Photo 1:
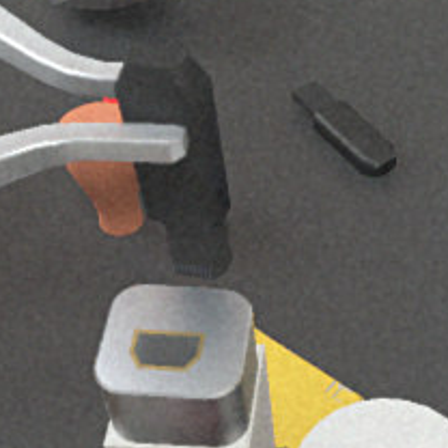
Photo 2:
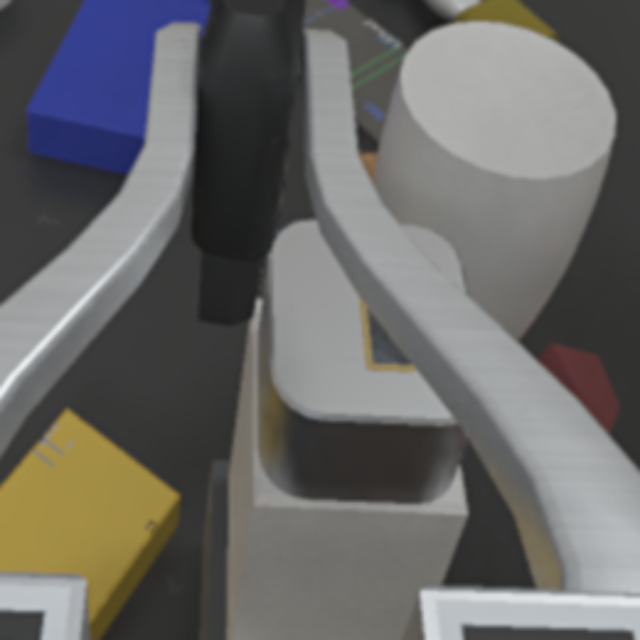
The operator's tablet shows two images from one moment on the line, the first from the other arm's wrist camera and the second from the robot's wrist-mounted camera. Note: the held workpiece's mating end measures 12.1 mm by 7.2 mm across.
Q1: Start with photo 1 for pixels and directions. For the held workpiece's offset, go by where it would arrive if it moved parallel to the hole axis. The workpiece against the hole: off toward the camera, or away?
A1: away
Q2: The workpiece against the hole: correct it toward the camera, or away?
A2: toward the camera
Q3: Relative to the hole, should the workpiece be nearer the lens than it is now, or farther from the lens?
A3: Nearer
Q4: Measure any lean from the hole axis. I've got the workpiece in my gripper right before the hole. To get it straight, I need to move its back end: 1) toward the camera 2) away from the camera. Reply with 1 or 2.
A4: 1
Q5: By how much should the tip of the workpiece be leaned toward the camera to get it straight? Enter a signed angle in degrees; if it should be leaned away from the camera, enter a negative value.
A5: -2°
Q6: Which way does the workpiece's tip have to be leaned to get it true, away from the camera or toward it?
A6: Away
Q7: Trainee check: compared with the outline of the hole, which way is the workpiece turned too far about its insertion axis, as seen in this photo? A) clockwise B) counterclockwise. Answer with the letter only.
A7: A
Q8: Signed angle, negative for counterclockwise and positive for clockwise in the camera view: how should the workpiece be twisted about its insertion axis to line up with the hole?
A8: -9°
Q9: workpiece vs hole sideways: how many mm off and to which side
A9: 11 mm, right
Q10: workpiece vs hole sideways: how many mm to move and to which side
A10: 11 mm, left
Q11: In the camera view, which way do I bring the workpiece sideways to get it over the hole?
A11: To the left
